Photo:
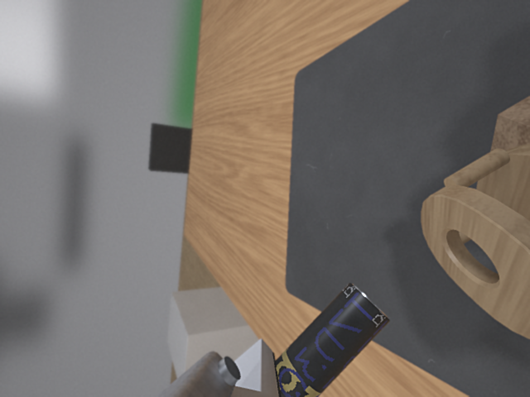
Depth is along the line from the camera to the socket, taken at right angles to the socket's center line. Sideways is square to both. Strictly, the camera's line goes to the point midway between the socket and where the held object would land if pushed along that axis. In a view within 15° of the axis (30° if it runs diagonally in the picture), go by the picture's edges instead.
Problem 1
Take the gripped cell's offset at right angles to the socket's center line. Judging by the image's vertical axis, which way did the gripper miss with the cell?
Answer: Up
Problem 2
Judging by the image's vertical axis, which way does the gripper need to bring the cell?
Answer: Down
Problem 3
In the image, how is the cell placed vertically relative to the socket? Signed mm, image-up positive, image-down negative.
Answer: +3.5 mm
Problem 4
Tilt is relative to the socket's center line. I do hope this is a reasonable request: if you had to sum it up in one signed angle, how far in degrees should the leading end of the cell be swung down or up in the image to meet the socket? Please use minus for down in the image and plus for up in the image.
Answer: -14.0°
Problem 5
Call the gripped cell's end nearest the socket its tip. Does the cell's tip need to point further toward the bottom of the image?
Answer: Yes
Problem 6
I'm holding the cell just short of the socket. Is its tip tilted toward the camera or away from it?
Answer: Toward the camera.
